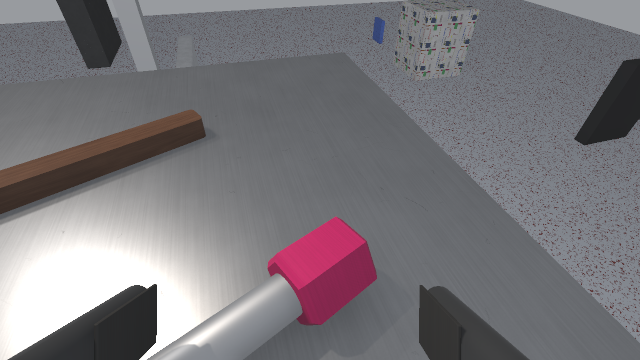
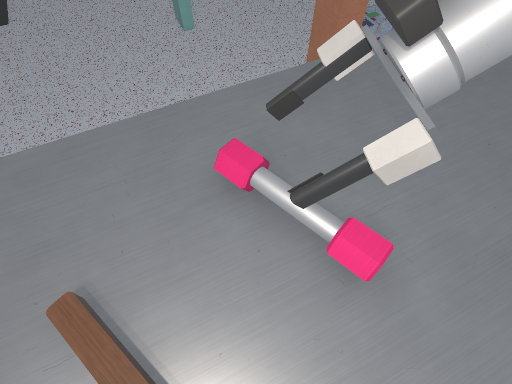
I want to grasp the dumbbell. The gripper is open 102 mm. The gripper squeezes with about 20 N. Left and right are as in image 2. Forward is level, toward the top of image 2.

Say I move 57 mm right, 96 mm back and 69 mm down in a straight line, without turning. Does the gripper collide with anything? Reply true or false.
true
